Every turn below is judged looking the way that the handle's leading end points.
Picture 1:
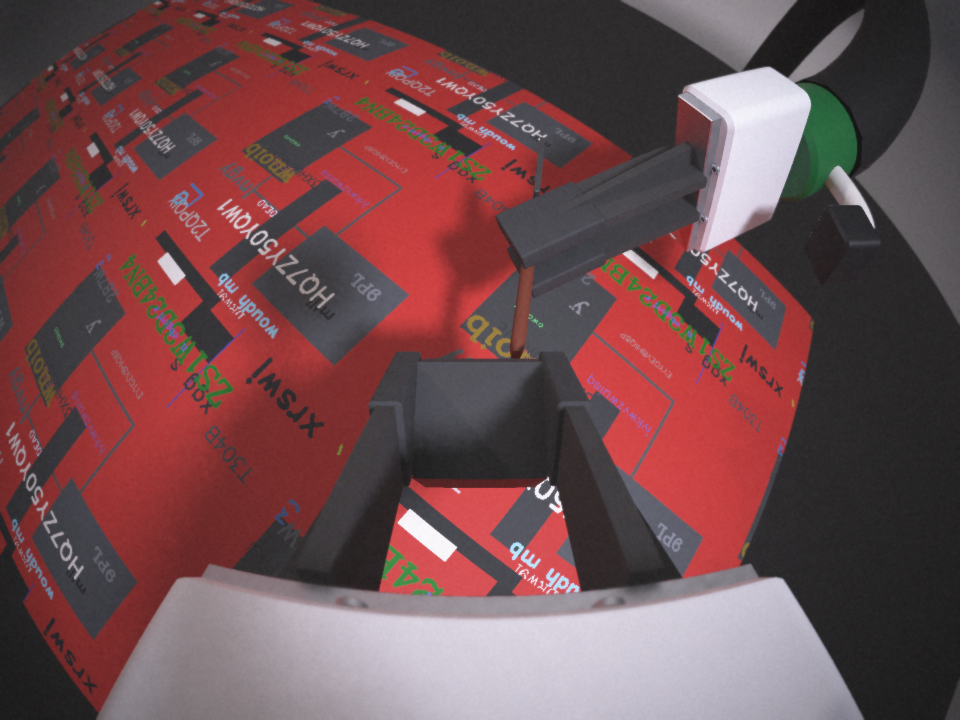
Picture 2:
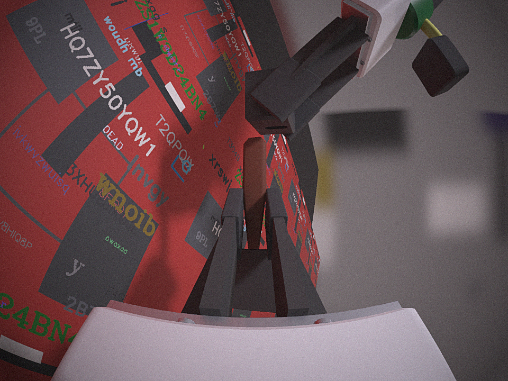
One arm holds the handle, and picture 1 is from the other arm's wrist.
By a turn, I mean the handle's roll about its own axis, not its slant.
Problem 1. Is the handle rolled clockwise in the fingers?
No
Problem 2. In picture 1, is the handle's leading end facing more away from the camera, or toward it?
Toward
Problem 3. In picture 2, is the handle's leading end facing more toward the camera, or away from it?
Away
